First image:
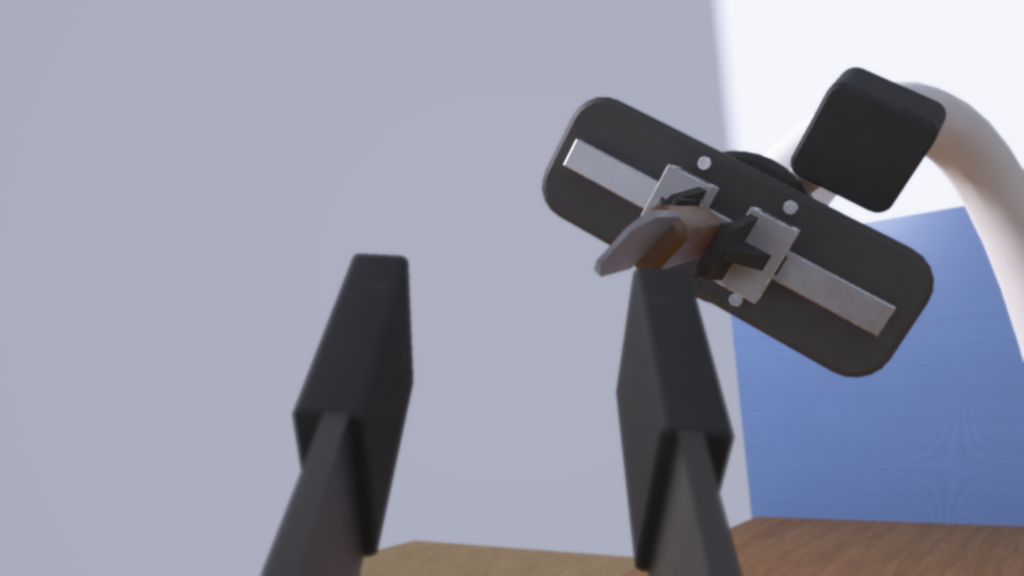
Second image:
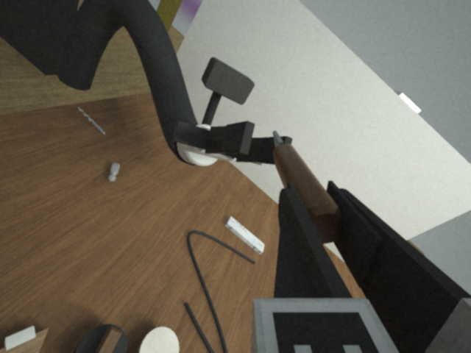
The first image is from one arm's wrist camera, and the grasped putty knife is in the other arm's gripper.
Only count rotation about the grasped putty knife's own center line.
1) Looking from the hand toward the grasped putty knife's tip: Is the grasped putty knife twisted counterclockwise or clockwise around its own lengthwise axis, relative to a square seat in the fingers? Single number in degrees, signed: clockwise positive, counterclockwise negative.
-14
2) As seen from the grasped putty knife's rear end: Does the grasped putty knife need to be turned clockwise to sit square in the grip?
Yes
